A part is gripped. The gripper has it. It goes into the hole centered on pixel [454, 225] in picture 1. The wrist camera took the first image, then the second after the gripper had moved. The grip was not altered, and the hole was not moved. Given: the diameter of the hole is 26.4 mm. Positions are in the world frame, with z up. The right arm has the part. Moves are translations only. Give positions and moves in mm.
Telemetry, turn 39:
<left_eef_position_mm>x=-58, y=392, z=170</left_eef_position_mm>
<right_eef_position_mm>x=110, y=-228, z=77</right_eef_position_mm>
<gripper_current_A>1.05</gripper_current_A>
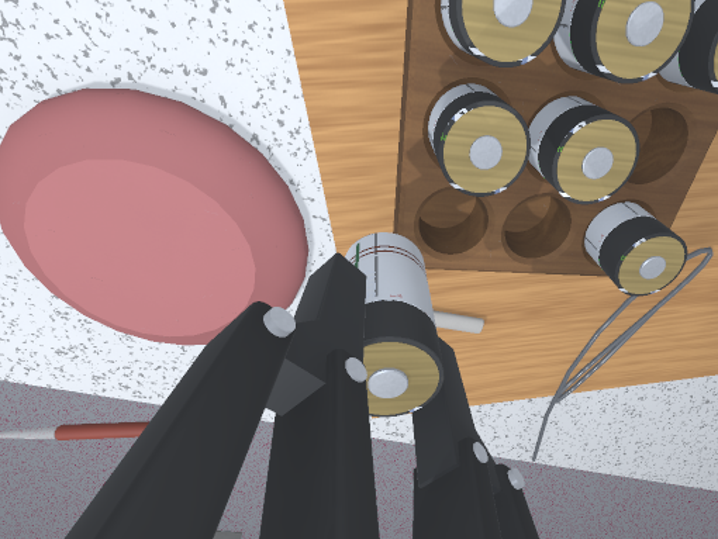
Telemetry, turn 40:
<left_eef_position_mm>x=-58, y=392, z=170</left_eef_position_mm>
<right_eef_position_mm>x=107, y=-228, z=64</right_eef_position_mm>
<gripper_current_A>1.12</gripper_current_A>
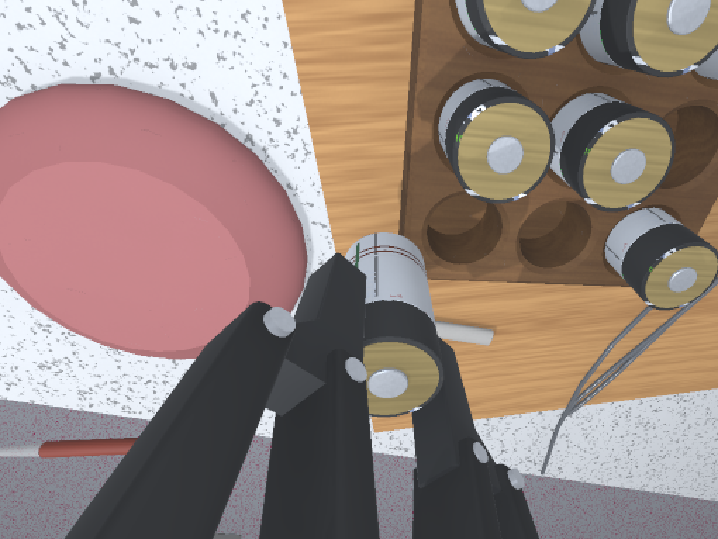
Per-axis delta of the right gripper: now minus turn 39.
x=-3, y=0, z=-13
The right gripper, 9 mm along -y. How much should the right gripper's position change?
x=0, y=-9, z=0
